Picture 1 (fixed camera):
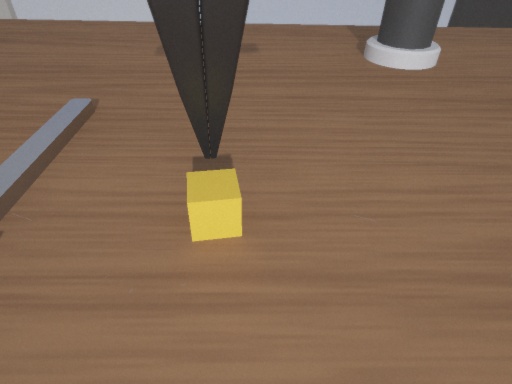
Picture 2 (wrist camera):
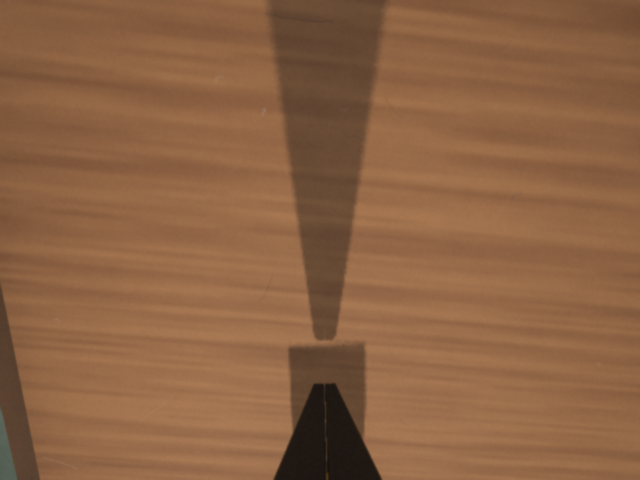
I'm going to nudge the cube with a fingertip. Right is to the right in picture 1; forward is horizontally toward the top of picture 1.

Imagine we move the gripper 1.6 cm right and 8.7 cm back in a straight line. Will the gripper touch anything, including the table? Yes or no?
Yes
